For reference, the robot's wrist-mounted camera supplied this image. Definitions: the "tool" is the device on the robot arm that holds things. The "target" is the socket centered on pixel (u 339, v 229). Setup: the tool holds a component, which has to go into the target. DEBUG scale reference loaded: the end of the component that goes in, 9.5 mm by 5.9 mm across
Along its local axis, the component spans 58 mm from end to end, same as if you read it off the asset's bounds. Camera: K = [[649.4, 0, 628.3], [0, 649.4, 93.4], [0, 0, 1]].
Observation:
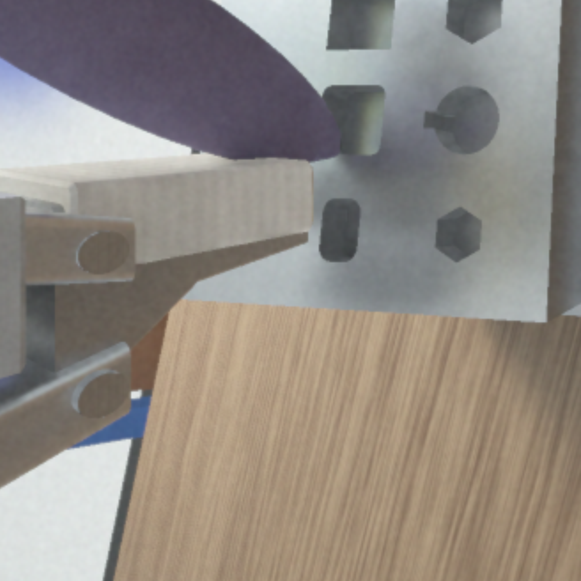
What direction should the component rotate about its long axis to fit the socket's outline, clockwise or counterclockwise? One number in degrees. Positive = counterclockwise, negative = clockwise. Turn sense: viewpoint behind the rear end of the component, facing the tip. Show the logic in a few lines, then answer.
Across its tip, its midline runs from (331, 158) to (333, 131)
Matched to the socket, that would run from (328, 158) to (336, 131)
So it's rolled about 14° counterclockwise
Final answer: -14
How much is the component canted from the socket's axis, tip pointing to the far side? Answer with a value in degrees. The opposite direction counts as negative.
-5
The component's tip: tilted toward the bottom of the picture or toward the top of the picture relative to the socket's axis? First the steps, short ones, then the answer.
Tip at (332, 144)
30 mm back along its center line: (186, 65)
If it were straight, that would be at (187, 122)
The difference has a component of 58.3 px toward the top of the picture
At about 7.57 px/mm, that's 58.3 / 7.57 = 7.7 mm
Its rear end leans asin(7.7 / 30) = 15° that way, so its tip points toward the bottom of the picture
Final answer: down
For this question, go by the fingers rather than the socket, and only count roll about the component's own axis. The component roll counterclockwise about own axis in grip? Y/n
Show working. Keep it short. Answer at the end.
Across its tip, its midline runs from (331, 158) to (333, 131)
Square in the fingers, that would run from (327, 158) to (336, 131)
So it's rolled about 16° counterclockwise
Final answer: yes
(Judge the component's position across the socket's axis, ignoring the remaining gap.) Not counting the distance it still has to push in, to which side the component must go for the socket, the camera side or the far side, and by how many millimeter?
To the camera side, 2.8 mm.
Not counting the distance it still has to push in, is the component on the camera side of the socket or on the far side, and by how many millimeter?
On the far side, 2.8 mm.
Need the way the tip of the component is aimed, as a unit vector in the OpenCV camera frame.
[0.25, 0.42, 0.87]
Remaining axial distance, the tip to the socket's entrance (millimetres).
1.1 mm
